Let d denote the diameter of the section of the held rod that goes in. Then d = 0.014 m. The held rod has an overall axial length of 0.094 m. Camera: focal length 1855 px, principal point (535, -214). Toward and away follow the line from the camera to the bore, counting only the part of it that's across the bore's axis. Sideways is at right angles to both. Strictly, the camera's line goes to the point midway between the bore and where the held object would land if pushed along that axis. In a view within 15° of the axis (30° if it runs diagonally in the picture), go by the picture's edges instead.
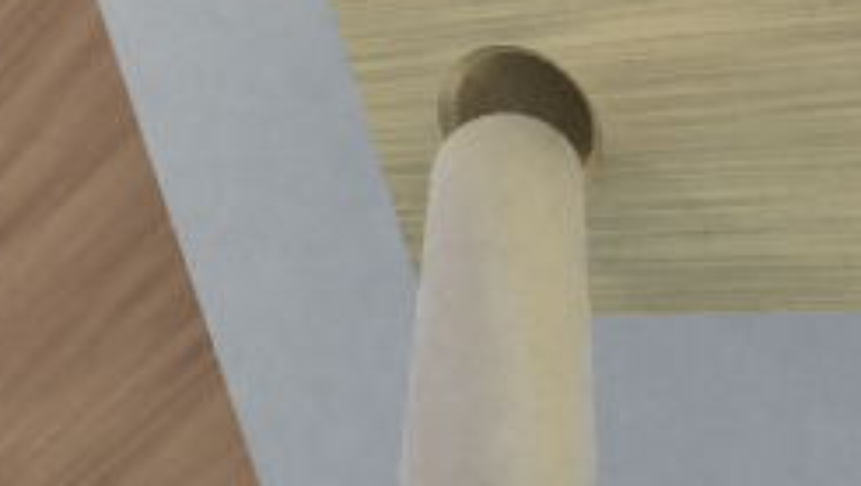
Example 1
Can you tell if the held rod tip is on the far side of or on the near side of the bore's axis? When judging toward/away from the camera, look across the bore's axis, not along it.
Far side

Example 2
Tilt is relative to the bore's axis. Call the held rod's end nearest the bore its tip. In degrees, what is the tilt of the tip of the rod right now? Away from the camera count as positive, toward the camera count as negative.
+15°

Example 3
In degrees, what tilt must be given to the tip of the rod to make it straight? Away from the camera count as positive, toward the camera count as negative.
-15°

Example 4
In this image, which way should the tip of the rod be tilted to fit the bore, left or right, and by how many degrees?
Right, 18 degrees

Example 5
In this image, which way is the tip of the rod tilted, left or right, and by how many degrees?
Left, 18 degrees
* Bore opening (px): (518, 127)
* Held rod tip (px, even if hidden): (507, 172)
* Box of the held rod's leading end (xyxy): [451, 121, 563, 221]
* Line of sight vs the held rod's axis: 30°
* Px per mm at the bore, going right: 10.7
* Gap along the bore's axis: 3.8 mm
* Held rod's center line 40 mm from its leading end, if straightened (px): (286, 429)
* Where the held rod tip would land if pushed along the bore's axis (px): (523, 153)
